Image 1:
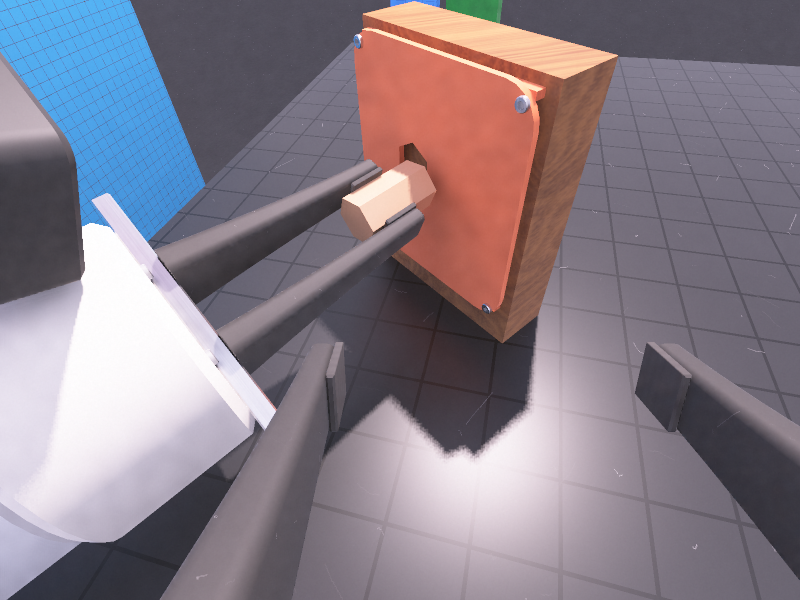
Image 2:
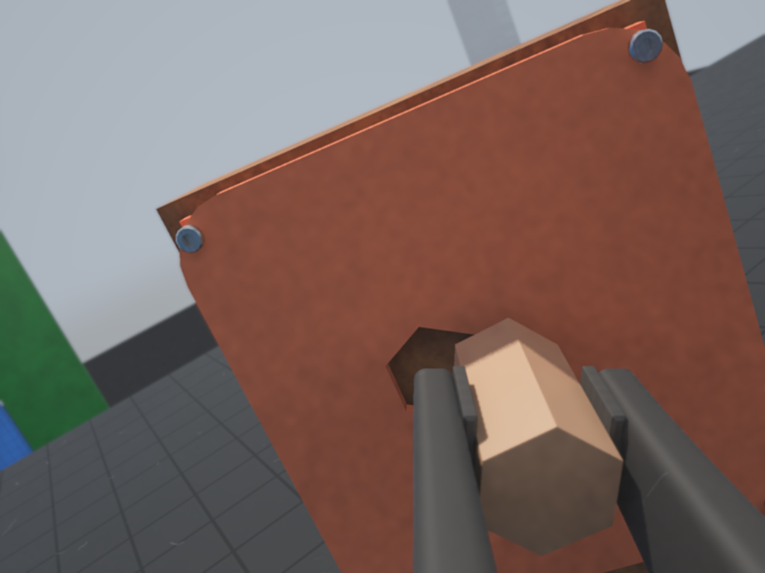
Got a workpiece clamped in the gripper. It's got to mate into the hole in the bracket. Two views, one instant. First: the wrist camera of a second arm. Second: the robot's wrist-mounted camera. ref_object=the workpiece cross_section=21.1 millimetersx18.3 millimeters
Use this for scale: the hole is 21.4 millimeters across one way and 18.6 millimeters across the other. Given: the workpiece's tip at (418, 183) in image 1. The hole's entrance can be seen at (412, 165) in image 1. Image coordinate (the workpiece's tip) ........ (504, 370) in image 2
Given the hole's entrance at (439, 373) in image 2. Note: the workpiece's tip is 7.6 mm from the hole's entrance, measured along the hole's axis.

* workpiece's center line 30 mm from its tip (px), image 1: (364, 217)
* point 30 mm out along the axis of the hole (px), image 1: (358, 190)
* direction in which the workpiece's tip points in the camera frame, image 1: [0.73, -0.55, 0.41]
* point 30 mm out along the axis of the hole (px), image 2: (440, 461)
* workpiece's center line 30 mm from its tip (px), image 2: (542, 474)
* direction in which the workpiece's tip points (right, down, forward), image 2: [0.00, -0.37, 0.93]
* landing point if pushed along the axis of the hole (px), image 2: (500, 353)
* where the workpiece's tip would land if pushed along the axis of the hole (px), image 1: (431, 176)
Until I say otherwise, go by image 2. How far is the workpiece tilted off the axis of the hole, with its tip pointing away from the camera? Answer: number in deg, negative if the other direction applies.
-3.0
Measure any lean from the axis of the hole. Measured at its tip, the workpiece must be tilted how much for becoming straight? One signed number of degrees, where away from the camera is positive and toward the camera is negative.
+3.0°
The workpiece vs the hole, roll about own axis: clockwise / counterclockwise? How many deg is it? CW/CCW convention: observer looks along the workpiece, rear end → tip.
clockwise, 23.3°
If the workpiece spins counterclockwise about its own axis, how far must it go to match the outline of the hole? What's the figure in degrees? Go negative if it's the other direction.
23.3
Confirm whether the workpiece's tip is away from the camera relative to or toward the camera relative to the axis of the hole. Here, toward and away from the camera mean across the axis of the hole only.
toward
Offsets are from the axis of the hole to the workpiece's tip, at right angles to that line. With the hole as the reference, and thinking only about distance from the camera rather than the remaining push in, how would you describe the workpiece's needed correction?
Further from the camera
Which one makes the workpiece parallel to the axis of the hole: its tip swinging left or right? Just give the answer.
right
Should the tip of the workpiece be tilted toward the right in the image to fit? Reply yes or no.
yes
